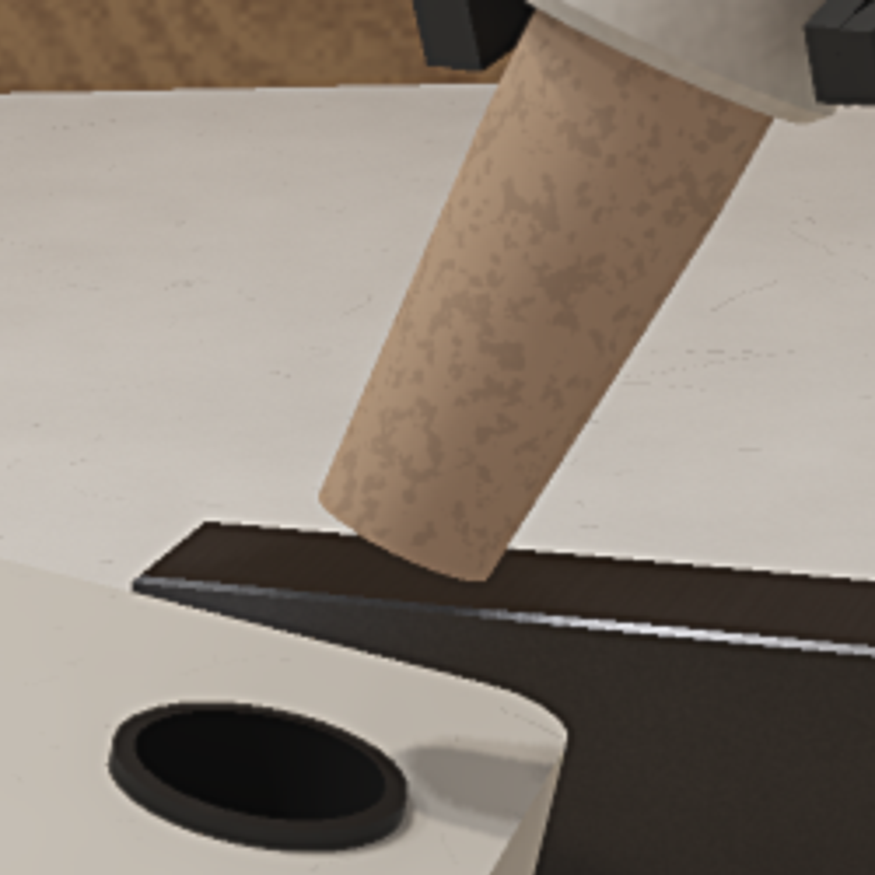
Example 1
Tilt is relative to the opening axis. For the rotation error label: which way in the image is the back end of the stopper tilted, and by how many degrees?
Right, 15°

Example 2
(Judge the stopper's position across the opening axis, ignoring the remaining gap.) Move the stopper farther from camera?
No

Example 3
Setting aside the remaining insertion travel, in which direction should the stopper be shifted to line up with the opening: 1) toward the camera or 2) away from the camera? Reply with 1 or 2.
1

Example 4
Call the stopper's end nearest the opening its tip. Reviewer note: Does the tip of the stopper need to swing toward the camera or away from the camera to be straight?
The tip needs to swing 8° away from the camera.

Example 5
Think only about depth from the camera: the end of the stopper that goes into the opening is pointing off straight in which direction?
Toward the camera

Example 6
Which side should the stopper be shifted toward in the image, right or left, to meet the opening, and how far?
Left, 5.2 mm

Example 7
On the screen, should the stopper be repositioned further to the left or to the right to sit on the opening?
It should be repositioned further to the left.

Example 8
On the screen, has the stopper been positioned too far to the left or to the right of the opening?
It has been positioned too far to the right.
